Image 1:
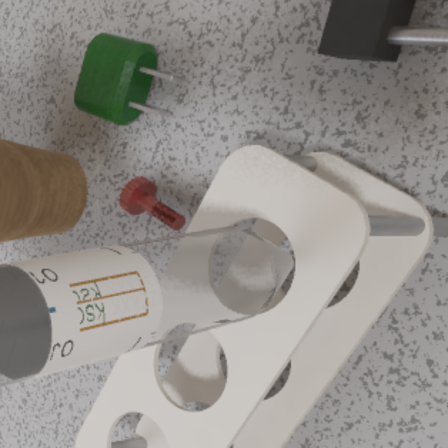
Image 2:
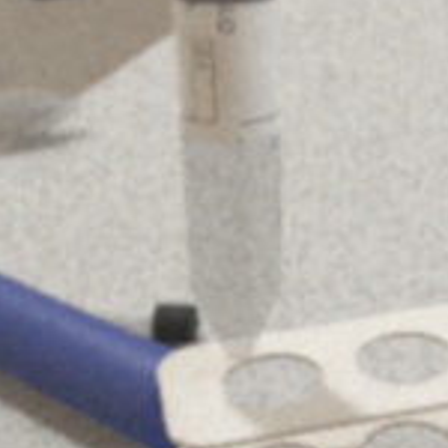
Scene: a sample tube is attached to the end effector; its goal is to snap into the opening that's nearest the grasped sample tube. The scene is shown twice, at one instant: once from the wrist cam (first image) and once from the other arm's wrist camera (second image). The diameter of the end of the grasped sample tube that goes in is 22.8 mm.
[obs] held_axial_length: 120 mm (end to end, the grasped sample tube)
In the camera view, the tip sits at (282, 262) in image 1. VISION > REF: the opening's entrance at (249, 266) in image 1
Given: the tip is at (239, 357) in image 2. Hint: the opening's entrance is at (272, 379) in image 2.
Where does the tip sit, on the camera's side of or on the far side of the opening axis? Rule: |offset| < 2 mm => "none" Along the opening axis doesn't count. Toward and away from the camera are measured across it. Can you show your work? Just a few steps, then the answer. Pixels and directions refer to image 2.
Image 2: tip at (239, 357), opening at (272, 379)
Image 1: tip at (282, 262), opening at (249, 266)
Let g be the gap along the axis, d the offset away from image 2's camera, and s the offset to the right in image 2
s ≈ -7.8 mm
In image 2 it looks 6.7 mm out along the axis: 0.84 g + 0.54 d + 0.01 s = 6.7
In image 1 it looks -7.8 mm out along the axis: 0.57 g - 0.63 d + 0.52 s = -7.8
Solving: g = 2.7 mm, d = 8.4 mm
Answer: Far side

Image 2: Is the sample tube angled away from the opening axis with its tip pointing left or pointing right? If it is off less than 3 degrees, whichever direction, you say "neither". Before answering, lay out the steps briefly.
Tip at (239, 357)
50 mm back along its center line: (231, 169)
If it were straight, that would be at (215, 176)
The difference has a component of 16.9 px right
At about 4.26 px/mm, that's 16.9 / 4.26 = 4.0 mm
Its tail end leans asin(4.0 / 50) = 5° that way, so its tip points left
Answer: Left

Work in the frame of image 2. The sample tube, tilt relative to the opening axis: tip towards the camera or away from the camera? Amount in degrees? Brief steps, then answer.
If it were straight, the sample tube would be seen about 58° from end-on
It's seen about 63° from end-on
Its tail end leans 63 - 58 = 5° away from the camera, so its tip points towards the camera
Answer: Towards, 5 degrees
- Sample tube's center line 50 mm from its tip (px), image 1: (149, 292)
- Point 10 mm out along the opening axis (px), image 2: (269, 346)
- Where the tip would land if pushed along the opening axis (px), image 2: (240, 366)
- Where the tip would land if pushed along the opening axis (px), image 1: (289, 262)
